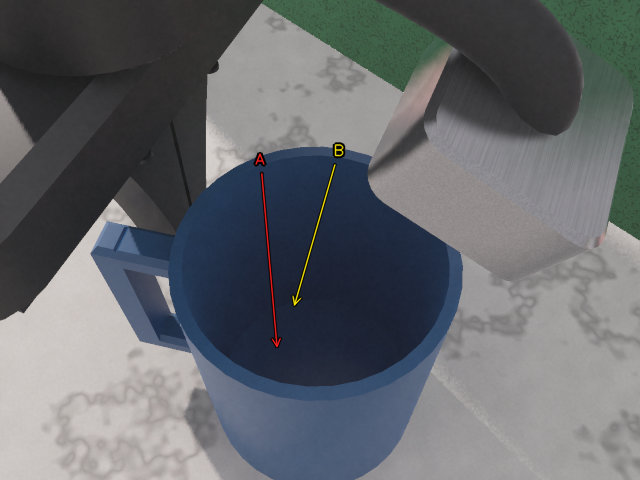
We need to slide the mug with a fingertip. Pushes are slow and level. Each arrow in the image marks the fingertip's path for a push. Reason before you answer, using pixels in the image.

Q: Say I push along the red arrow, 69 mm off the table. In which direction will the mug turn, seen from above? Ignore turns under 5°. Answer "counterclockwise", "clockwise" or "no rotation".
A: Center of mass: [297, 337]
Path: [261, 173] to [277, 346]
Looking along the push, its line passes 7 mm right of the center of mass.
Pushing on the right turns it counterclockwise.
Answer: counterclockwise
